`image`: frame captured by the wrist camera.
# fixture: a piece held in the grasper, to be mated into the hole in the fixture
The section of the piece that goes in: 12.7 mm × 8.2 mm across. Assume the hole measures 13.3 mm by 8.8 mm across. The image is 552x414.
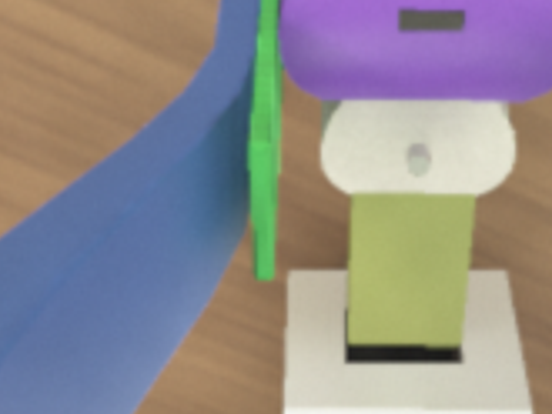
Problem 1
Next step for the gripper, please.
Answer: It's lined up and straight, so push it straight in.

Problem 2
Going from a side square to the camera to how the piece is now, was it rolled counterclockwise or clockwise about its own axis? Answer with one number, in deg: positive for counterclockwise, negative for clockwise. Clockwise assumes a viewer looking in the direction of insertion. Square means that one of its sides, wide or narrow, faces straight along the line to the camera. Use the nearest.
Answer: +6
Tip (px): [402, 319]
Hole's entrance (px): [402, 335]
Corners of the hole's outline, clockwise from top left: [343, 308], [456, 308], [464, 364], [345, 363]
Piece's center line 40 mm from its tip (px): [420, 14]
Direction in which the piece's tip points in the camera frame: [-0.01, 0.88, 0.47]
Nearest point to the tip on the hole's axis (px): [403, 319]
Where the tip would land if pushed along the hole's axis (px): [402, 335]
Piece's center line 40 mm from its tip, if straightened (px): [417, 14]
